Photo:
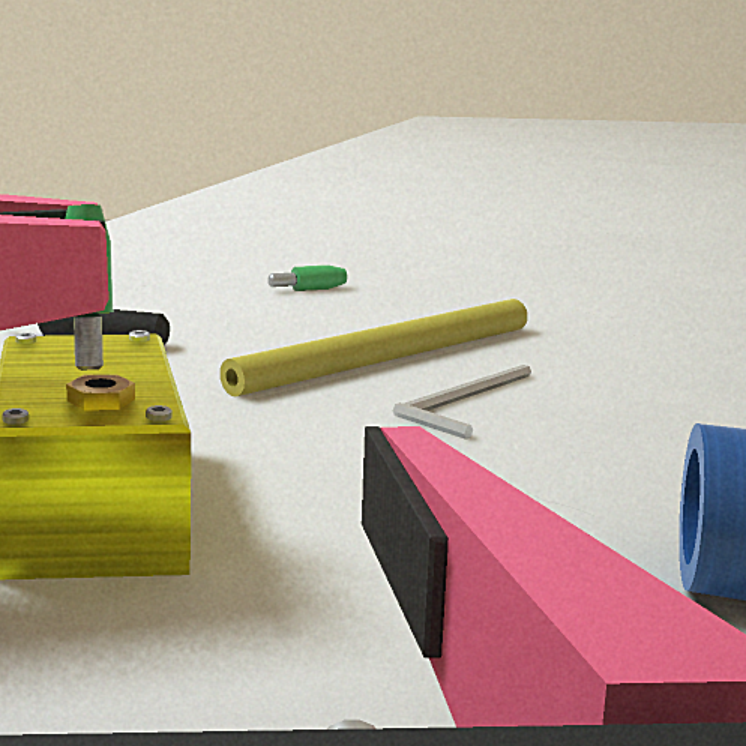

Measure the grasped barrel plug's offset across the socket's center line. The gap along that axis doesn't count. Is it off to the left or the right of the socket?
left
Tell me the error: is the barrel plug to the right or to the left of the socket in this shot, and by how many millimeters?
To the left, 2.2 millimeters
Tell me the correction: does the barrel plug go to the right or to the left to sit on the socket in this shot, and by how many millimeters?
To the right, 2.2 millimeters
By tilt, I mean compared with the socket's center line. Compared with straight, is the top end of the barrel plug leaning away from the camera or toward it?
Away
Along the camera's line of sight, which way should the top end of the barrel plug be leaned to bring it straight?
Toward the camera
